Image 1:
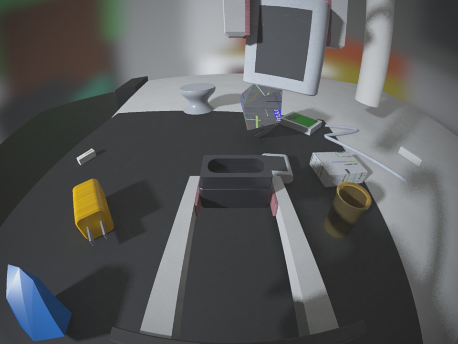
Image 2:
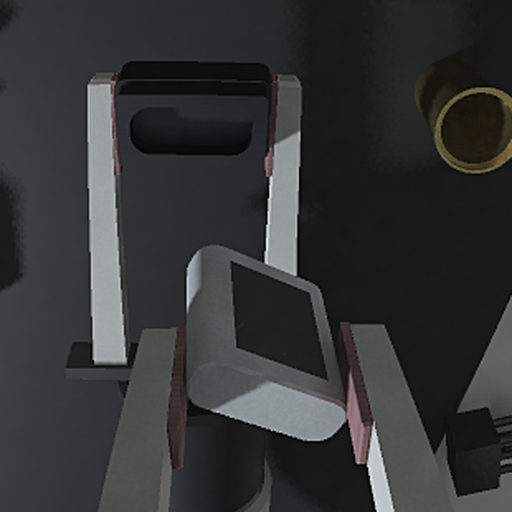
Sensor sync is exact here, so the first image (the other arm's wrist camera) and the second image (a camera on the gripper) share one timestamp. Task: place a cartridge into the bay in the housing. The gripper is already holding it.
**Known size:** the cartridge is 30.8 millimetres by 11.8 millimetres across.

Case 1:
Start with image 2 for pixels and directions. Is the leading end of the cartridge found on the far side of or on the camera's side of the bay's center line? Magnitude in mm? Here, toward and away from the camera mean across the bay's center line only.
13 mm to the far side
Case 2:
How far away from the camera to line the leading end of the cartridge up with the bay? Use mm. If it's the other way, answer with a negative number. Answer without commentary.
-13
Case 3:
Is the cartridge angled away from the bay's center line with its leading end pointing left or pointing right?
left
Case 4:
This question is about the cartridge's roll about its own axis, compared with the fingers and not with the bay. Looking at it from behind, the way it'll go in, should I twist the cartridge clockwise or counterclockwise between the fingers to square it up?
counterclockwise
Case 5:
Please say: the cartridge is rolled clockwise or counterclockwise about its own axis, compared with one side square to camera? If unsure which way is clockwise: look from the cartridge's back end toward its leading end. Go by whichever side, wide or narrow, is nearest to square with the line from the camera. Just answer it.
clockwise
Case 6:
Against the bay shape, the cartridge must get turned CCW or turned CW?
CCW
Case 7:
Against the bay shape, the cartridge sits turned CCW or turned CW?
CW
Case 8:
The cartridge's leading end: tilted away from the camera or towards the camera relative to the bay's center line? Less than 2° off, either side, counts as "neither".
neither
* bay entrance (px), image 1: [236, 165]
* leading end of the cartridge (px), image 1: [280, 86]
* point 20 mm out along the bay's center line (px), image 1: [236, 134]
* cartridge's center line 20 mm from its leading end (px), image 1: [285, 38]
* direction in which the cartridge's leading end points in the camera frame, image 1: [-0.04, 0.79, 0.61]
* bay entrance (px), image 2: [191, 131]
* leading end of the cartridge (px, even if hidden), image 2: [255, 283]
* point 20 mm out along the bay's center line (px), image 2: [186, 165]
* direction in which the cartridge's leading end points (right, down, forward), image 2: [-0.07, -0.66, 0.75]
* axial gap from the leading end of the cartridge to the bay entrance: 50 mm
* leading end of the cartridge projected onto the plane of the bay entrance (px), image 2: [250, 176]
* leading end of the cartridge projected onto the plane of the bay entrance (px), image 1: [267, 180]
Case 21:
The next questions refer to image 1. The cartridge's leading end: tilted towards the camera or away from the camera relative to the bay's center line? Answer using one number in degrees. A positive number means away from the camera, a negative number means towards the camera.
-1
